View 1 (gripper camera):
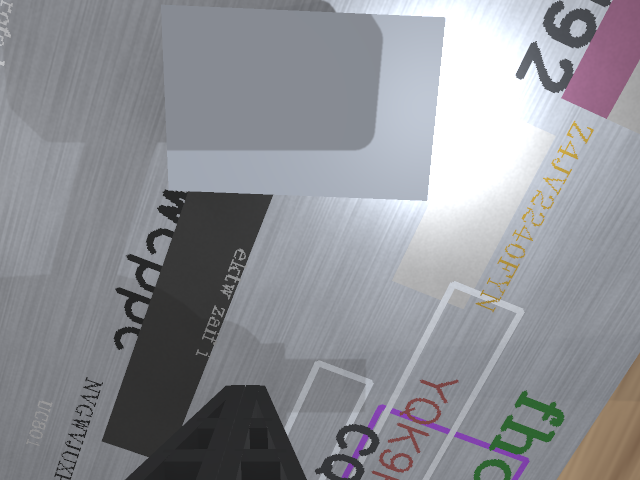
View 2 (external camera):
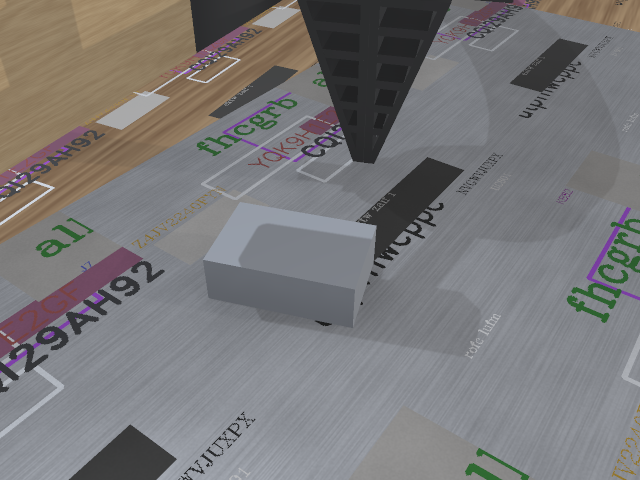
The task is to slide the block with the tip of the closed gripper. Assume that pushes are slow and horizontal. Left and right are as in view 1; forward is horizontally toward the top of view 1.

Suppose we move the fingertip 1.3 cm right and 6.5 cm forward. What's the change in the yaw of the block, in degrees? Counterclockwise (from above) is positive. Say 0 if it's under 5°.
0

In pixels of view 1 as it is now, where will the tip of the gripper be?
(296, 131)

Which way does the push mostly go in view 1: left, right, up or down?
up

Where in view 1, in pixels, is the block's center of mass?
(302, 107)
